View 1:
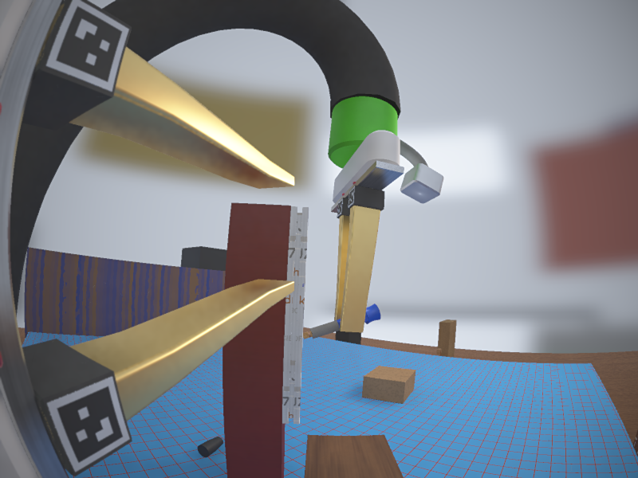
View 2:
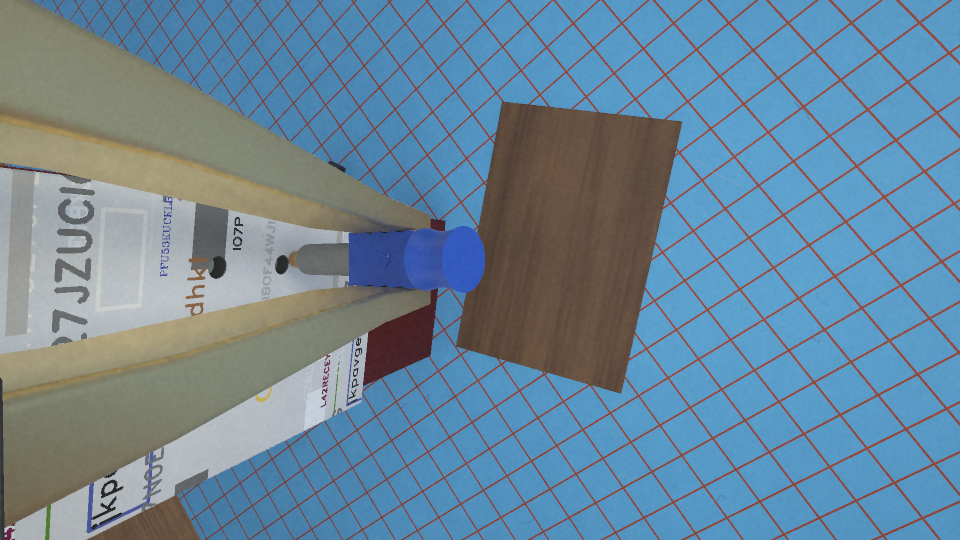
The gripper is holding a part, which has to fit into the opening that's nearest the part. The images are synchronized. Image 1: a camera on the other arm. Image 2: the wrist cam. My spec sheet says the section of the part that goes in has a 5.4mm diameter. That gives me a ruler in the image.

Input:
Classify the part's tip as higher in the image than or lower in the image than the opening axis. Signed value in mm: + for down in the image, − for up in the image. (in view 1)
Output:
+3

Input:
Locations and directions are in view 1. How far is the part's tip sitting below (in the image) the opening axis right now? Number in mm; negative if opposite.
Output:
+3

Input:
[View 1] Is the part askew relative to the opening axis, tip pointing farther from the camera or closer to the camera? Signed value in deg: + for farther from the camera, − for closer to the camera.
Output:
-4.5

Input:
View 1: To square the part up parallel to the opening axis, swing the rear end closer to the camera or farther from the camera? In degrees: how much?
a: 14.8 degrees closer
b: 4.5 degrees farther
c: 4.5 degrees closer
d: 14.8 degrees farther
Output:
c

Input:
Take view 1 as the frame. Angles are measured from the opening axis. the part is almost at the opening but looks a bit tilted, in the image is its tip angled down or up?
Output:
its tip is angled down.

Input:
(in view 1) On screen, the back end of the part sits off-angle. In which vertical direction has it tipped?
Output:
Up

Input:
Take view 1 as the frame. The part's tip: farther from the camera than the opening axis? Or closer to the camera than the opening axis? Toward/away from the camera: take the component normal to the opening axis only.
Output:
Farther

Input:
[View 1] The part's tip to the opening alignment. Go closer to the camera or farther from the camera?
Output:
Closer
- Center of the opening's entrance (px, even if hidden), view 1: (301, 332)
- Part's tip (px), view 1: (303, 336)
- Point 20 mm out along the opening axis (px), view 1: (324, 333)
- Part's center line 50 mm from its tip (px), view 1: (357, 318)
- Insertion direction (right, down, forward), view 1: [-1.00, -0.05, -0.07]
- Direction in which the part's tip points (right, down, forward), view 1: [-0.94, 0.24, -0.24]
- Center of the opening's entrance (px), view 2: (282, 264)
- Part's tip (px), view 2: (295, 259)
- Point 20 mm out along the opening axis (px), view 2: (336, 273)
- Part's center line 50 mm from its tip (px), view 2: (406, 259)
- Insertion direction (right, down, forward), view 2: [-0.93, -0.14, 0.34]
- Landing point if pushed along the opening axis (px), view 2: (290, 258)
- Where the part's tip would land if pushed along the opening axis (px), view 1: (300, 336)
